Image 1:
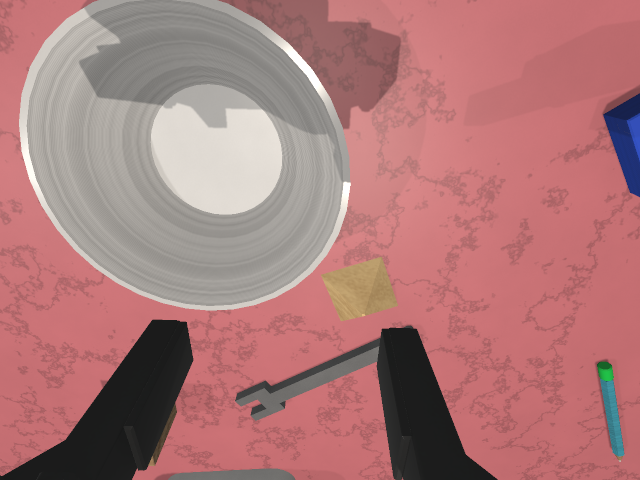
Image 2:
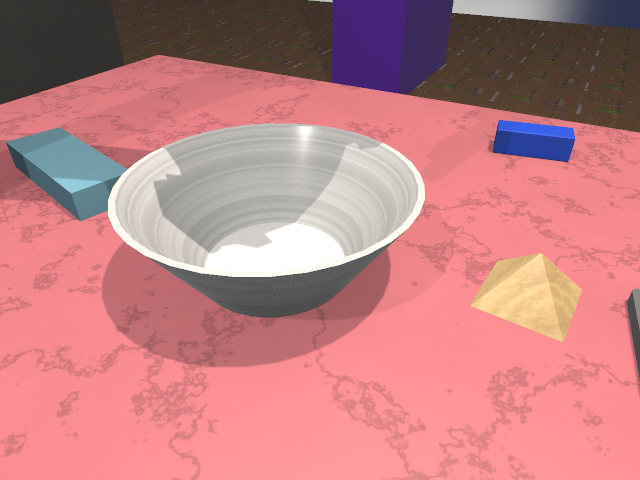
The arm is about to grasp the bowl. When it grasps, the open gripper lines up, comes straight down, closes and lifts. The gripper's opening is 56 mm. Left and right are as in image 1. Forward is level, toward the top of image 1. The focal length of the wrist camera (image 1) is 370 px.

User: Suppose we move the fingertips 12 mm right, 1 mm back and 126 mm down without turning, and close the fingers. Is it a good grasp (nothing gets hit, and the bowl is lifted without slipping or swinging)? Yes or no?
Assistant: No

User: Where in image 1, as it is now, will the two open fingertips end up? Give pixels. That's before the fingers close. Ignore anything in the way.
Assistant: [279, 193] and [372, 196]

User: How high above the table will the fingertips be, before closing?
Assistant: 27 mm

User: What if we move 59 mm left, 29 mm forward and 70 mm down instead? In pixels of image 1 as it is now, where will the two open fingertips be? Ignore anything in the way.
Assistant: [97, 172] and [227, 176]

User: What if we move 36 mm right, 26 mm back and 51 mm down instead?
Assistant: [316, 306] and [441, 310]

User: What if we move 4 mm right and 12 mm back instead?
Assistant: [211, 369] and [390, 376]

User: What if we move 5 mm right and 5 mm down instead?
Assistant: [210, 329] and [392, 336]

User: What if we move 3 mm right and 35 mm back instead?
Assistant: [216, 417] and [381, 423]

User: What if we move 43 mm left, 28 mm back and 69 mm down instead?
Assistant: [160, 285] and [272, 289]

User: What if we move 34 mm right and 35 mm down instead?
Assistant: [308, 276] and [456, 281]

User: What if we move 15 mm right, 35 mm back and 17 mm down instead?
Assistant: [260, 378] and [406, 383]
